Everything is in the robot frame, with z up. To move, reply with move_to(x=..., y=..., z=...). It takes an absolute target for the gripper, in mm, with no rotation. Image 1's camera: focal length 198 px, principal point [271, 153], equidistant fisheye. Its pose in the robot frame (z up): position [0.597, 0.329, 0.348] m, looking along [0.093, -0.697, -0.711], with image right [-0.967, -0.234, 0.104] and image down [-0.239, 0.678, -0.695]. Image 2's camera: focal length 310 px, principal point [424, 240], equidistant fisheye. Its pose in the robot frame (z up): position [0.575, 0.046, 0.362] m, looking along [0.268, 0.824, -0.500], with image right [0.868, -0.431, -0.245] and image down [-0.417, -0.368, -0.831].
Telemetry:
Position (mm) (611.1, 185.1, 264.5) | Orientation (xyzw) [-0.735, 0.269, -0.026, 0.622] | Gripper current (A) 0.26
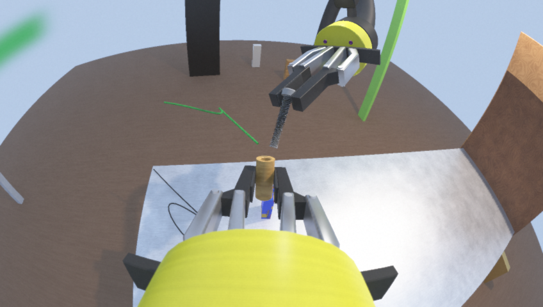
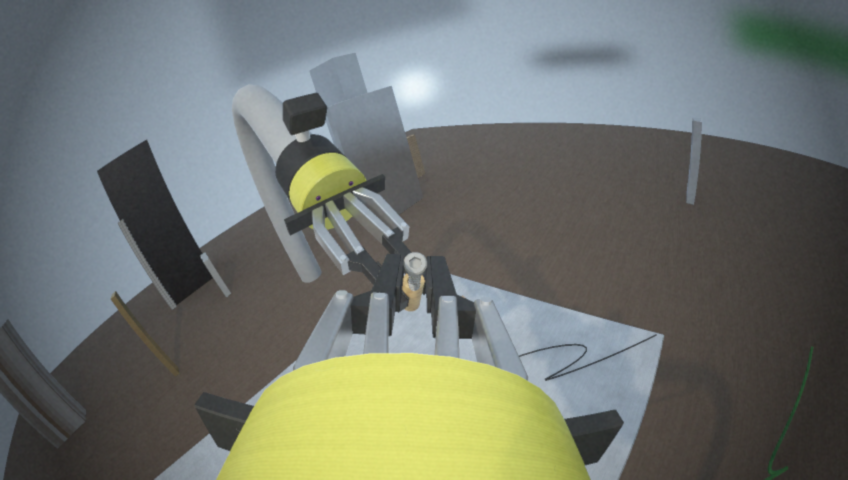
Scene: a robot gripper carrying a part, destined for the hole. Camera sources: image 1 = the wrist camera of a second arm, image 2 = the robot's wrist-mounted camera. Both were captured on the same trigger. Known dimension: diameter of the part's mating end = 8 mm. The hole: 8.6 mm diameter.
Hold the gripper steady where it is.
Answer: move_to(x=611.1, y=185.1, z=264.5)
